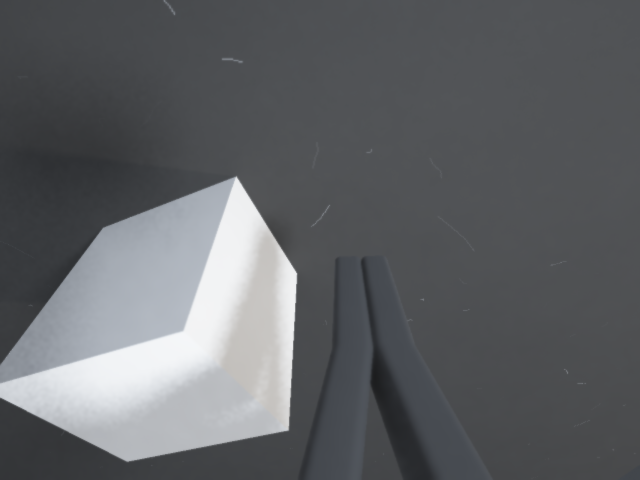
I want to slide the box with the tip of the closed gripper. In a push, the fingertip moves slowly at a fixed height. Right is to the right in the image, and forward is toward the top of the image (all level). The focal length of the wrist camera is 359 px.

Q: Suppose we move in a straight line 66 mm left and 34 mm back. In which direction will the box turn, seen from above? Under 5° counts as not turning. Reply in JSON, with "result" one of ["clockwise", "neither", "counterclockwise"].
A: {"result": "counterclockwise"}

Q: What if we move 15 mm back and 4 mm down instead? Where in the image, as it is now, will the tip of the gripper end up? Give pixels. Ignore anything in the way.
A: [355, 301]

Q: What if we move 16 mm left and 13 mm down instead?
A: [308, 250]
